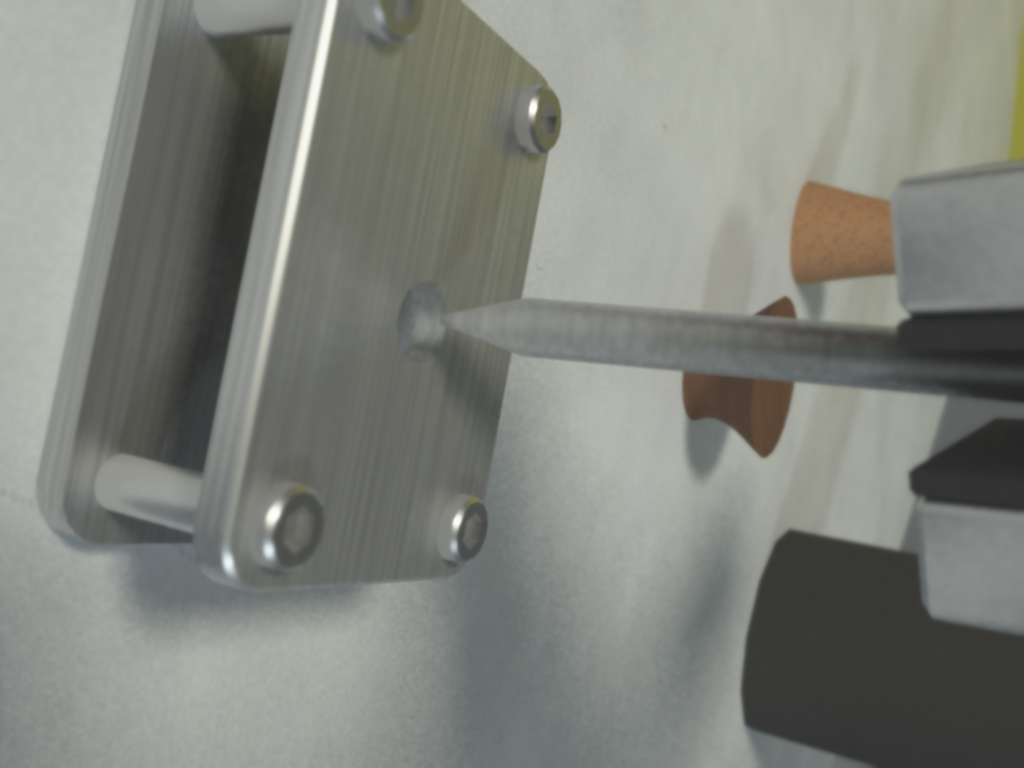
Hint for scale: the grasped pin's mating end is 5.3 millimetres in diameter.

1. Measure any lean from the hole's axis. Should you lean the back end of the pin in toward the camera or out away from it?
toward
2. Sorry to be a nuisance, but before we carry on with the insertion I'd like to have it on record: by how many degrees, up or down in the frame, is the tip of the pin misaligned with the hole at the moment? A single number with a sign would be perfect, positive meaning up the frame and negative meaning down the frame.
-2°
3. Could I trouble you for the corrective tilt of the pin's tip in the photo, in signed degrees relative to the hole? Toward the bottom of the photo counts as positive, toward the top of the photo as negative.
-2°
